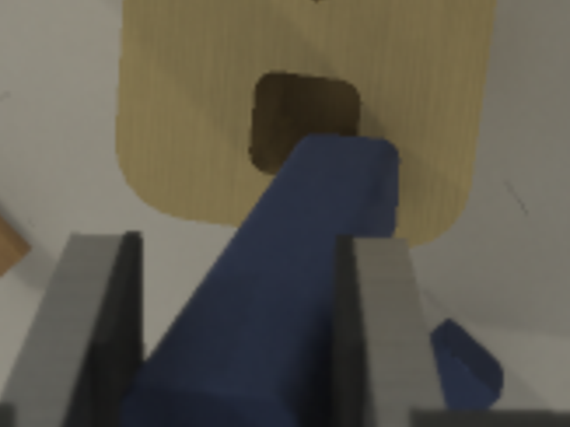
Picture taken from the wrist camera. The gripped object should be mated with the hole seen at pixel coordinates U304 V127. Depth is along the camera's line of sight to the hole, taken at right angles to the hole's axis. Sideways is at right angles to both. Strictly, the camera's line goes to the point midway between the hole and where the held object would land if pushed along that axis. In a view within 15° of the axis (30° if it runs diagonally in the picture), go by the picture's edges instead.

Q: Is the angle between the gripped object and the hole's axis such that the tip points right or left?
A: right

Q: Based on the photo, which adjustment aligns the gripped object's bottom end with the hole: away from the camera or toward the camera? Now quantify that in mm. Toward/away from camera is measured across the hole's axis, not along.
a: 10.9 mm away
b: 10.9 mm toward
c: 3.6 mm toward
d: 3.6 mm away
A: c

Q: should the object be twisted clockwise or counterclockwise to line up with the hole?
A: clockwise

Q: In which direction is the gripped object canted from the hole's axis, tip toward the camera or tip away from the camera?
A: away

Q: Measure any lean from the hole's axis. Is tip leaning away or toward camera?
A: away
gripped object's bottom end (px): (346,186)
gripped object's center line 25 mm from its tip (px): (315,249)
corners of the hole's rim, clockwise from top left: (256,68), (363,82), (352,186), (247,171)
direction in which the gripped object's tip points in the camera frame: [0.17, -0.21, 0.96]
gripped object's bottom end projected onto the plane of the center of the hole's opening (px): (349,179)
